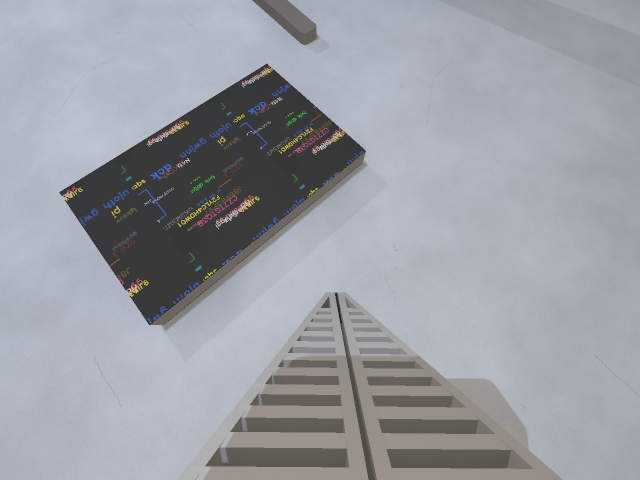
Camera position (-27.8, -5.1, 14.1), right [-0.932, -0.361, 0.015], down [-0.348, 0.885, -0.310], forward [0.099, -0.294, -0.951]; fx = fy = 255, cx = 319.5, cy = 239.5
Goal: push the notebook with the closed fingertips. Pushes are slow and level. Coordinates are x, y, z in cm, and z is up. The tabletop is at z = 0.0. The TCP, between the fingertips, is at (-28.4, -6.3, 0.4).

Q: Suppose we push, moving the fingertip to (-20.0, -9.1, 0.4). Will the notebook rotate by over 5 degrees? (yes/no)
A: yes

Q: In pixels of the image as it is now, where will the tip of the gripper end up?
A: (216, 205)

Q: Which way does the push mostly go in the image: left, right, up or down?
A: left

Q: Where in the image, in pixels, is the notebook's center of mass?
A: (222, 176)

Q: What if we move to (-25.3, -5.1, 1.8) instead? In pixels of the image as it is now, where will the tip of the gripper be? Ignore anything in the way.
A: (265, 302)

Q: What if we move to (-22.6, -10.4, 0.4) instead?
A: (267, 201)
